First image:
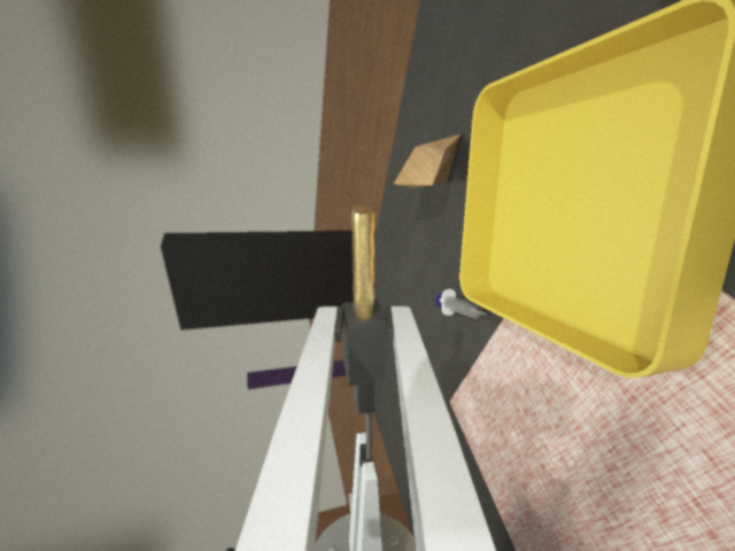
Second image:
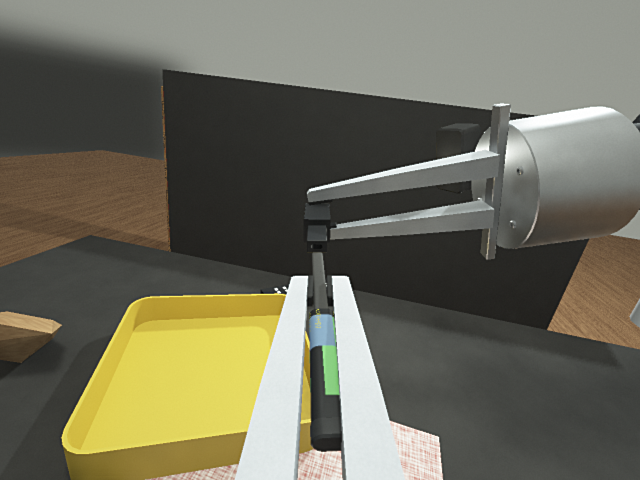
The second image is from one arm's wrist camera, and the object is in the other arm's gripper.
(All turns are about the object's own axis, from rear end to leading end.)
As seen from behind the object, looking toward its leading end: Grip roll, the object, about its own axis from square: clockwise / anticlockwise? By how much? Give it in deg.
Anticlockwise, 10°
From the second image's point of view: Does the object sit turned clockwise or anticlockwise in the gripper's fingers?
Clockwise
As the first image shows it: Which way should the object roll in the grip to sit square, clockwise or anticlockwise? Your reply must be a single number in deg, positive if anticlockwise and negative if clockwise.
-10
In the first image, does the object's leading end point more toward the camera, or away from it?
Away
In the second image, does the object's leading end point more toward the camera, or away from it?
Toward
